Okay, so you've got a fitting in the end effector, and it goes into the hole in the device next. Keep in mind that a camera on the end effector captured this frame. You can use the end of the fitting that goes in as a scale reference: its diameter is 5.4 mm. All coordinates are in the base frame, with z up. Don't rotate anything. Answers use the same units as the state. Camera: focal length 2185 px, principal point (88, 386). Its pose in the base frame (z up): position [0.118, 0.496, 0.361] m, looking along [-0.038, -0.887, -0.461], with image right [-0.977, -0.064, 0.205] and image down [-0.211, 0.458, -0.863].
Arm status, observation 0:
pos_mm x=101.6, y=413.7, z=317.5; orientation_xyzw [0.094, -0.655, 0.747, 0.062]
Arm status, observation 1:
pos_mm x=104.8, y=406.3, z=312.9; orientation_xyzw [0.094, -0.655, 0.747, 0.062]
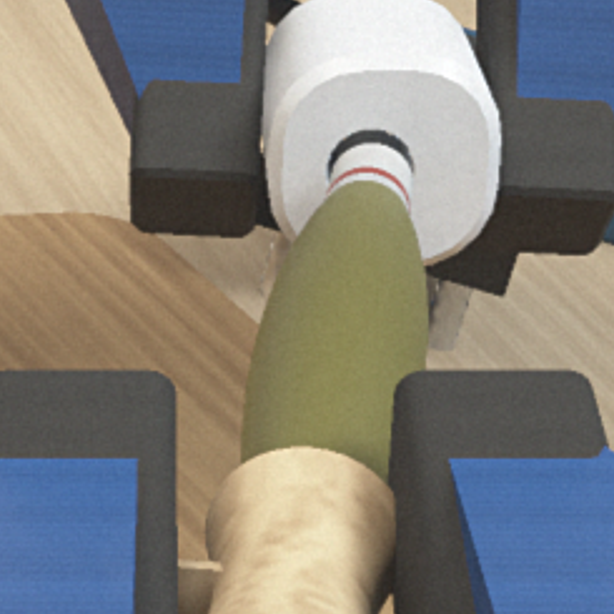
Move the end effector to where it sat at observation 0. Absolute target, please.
x=101.6, y=413.7, z=317.5
